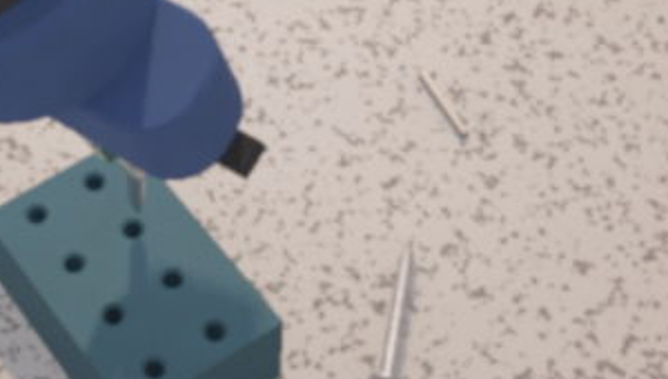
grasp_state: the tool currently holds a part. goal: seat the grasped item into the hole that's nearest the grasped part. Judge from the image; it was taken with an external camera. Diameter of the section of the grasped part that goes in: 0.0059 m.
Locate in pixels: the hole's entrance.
x=132, y=228

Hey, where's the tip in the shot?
x=137, y=213

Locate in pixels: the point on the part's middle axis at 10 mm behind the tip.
x=136, y=196

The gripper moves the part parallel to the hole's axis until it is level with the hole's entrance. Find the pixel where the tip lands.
x=138, y=223

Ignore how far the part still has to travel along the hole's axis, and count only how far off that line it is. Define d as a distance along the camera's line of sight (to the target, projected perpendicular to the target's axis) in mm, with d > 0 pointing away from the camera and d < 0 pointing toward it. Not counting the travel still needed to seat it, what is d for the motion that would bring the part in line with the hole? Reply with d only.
-1.9

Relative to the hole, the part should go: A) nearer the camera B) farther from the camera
A
